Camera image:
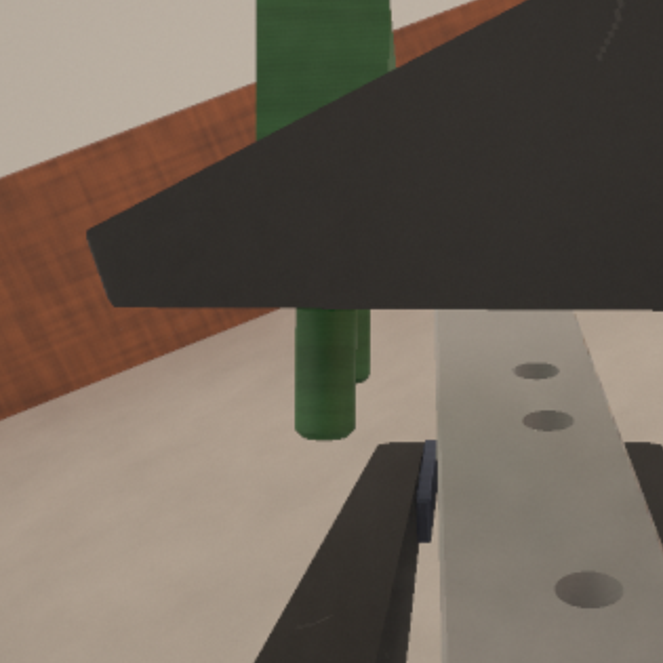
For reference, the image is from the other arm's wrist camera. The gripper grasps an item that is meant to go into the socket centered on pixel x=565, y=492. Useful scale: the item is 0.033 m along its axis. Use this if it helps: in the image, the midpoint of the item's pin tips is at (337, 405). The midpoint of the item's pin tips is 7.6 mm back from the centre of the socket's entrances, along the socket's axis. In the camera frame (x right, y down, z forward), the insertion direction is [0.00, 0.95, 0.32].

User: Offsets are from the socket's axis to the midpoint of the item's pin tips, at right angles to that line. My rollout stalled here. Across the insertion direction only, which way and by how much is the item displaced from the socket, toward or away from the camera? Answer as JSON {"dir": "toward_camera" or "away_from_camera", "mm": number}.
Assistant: {"dir": "away_from_camera", "mm": 4.1}
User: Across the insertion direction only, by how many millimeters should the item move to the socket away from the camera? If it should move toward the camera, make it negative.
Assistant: -4.1 mm
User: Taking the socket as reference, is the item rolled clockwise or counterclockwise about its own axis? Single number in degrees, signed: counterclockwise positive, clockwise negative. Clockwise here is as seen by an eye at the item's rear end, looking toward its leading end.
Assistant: 1
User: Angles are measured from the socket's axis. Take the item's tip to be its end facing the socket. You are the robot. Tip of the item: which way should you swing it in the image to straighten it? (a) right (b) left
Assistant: a
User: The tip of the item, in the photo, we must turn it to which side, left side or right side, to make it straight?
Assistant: right
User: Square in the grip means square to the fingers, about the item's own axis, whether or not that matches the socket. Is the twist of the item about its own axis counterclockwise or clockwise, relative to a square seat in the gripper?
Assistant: Counterclockwise
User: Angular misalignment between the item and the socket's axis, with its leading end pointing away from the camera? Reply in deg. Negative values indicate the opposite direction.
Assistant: -14
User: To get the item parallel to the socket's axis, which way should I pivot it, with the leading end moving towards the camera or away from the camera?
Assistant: Away
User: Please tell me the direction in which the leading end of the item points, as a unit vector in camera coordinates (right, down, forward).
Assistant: [-0.02, 1.00, 0.08]
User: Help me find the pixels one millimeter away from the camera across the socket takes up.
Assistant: 5.1
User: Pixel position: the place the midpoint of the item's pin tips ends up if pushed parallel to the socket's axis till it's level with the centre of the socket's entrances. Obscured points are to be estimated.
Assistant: (342, 480)
